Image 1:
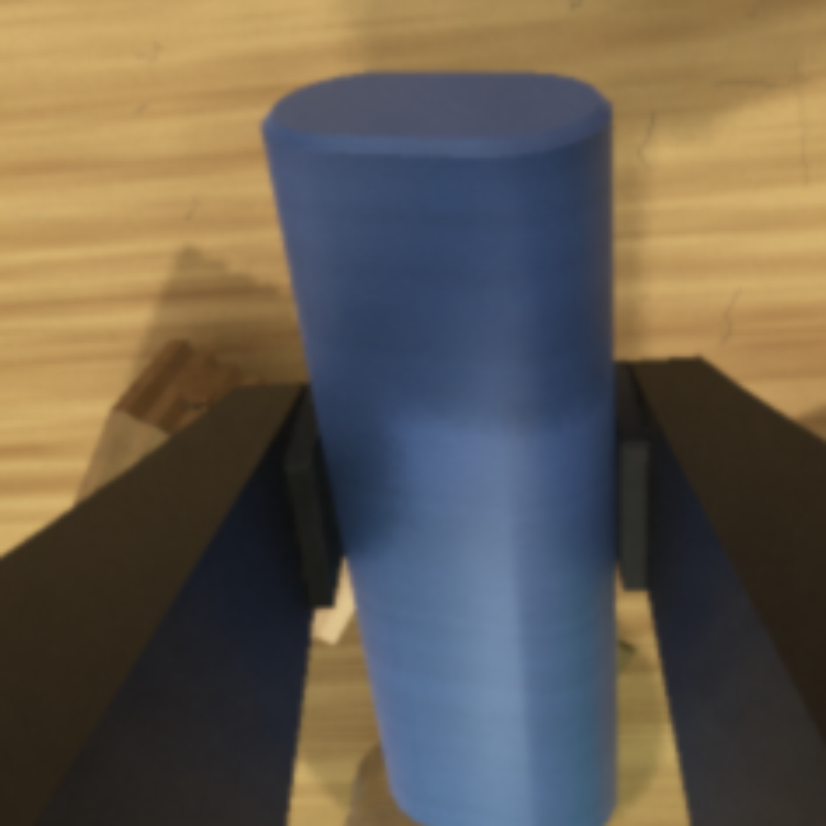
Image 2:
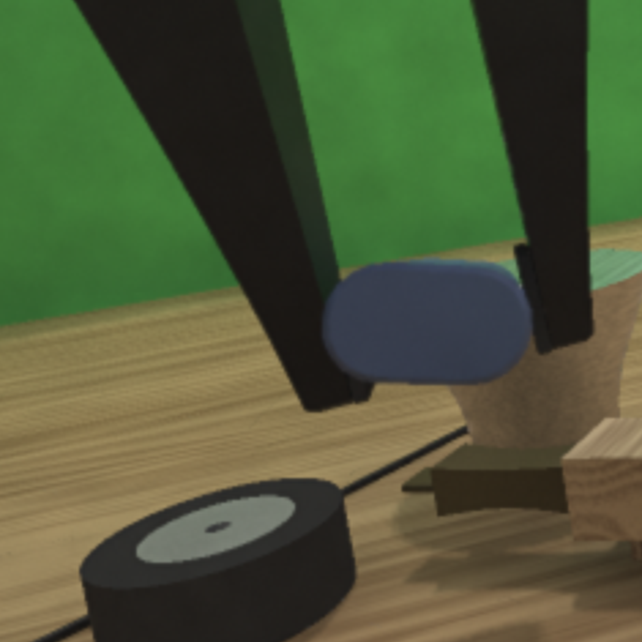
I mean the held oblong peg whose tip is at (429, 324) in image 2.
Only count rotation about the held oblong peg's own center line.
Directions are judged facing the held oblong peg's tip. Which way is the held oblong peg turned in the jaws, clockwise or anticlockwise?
Clockwise
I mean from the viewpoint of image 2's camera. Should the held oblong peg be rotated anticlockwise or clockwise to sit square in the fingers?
Anticlockwise
